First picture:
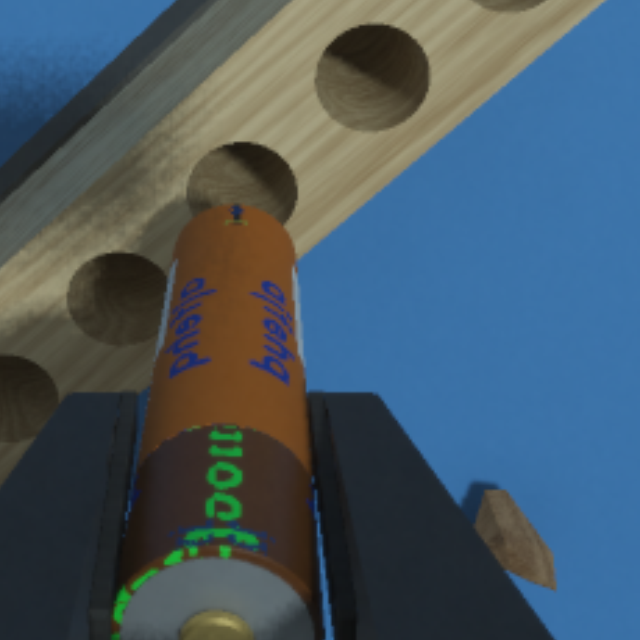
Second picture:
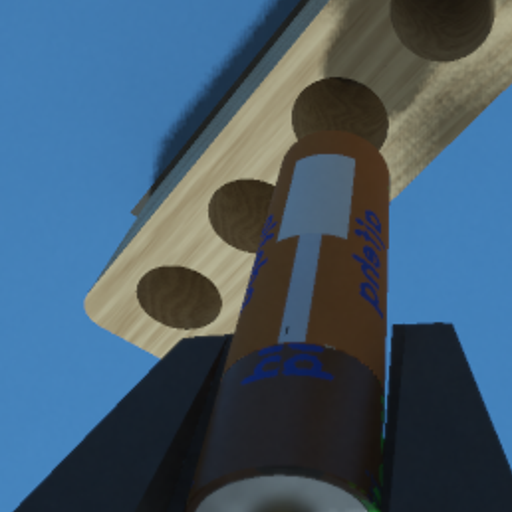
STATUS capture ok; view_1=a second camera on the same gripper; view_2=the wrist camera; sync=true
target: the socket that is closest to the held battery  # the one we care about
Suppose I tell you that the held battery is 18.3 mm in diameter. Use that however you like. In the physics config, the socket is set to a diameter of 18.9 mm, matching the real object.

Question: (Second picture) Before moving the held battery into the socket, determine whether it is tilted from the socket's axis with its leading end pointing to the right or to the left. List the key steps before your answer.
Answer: Leading end at (335, 177)
50 mm back along its center line: (302, 406)
If it were straight, that would be at (284, 399)
The difference has a component of 18.7 px to the right
At about 9.19 px/mm, that's 18.7 / 9.19 = 2.0 mm
Its rear end leans asin(2.0 / 50) = 2° that way, so its leading end points to the left
So: Left

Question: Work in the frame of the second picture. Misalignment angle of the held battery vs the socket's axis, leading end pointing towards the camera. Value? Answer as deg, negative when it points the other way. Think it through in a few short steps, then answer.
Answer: If it were straight, the held battery would be seen about 30° from end-on
It's seen about 31° from end-on
Its rear end leans 31 - 30 = 1° further from the camera, so its leading end points nearer to the camera
So: +1

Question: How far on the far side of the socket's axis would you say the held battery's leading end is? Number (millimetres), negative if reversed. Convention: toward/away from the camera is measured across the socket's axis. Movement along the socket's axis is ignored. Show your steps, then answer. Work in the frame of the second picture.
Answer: The second picture: leading end at (335, 177), socket at (340, 123)
The first picture: leading end at (234, 259), socket at (242, 193)
Let g be the gap along the axis, d the offset away from the second picture's camera, and s the offset to the right in the second picture
s ≈ 1.5 mm
In the second picture it looks 9.1 mm out along the axis: 0.44 g + 0.9 d - 0.01 s = 9.1
In the first picture it looks 9.7 mm out along the axis: 0.44 g - 0.83 d - 0.34 s = 9.7
Solving: g = 22.0 mm, d = -0.6 mm
So: -0.6

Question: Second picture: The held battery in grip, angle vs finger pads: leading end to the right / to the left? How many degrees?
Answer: Left, 2°
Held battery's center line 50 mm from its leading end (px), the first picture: (223, 507)
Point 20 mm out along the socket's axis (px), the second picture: (327, 172)
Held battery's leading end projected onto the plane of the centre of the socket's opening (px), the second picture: (348, 122)
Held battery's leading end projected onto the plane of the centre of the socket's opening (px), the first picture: (232, 193)

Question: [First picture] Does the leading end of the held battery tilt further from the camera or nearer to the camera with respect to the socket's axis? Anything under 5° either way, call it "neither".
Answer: neither

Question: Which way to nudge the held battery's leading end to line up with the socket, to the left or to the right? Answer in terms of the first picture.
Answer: Right

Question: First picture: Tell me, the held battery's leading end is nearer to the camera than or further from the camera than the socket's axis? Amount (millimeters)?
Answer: Nearer, 0.1 mm
